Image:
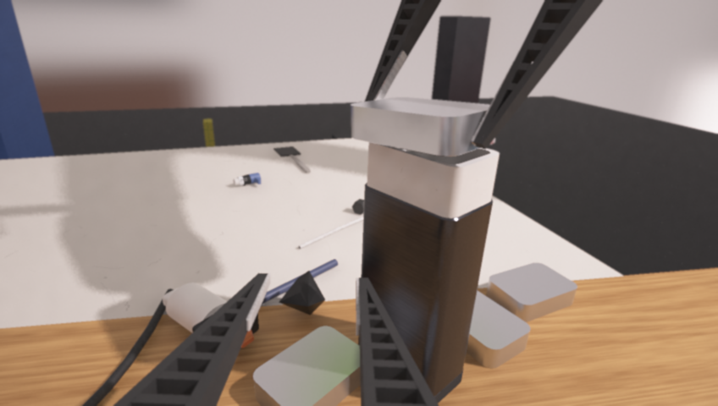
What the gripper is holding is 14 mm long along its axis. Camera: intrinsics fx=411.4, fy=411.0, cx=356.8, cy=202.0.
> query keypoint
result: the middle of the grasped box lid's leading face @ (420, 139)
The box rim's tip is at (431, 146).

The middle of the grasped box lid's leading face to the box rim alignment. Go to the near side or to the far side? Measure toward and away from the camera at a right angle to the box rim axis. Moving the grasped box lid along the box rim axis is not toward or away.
far side
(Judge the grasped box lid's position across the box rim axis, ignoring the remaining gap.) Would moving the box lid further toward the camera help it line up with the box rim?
No
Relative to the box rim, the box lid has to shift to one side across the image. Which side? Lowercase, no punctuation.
right
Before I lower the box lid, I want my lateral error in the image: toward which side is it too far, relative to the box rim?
The left.
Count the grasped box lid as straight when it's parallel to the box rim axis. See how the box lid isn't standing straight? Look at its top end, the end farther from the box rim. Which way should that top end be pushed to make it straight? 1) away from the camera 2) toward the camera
2
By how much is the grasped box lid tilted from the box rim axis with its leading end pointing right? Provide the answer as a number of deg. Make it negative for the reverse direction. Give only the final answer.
3
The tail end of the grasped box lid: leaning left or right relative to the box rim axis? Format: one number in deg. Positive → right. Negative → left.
-3
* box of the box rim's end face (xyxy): [364, 129, 503, 169]
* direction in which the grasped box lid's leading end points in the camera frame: [0.02, 0.93, 0.36]
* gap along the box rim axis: 4 mm
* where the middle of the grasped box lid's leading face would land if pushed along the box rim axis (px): (419, 149)
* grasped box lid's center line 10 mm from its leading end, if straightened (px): (422, 116)
